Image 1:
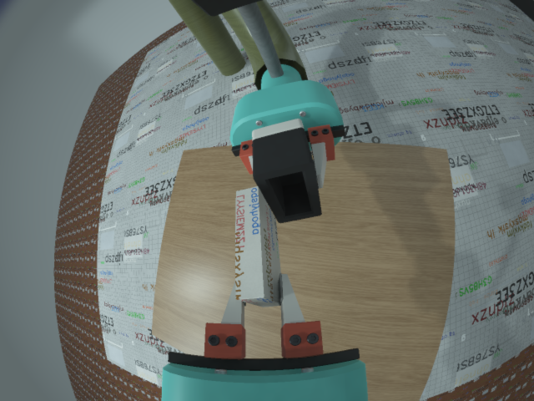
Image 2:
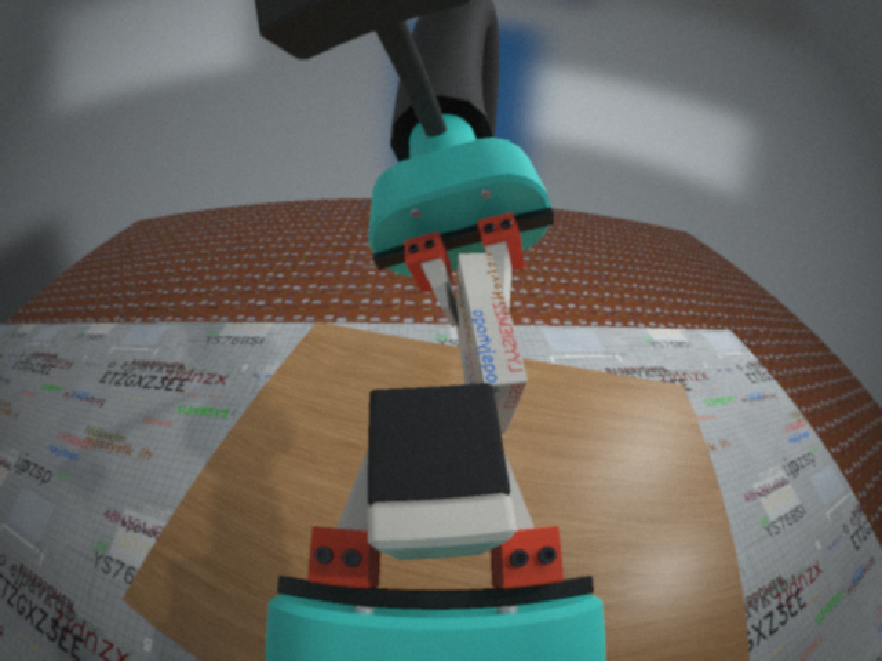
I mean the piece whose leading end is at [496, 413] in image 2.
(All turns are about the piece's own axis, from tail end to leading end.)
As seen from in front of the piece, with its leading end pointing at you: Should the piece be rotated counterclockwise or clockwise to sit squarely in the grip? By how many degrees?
Counterclockwise, 17 deg

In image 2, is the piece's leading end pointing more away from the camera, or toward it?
Toward
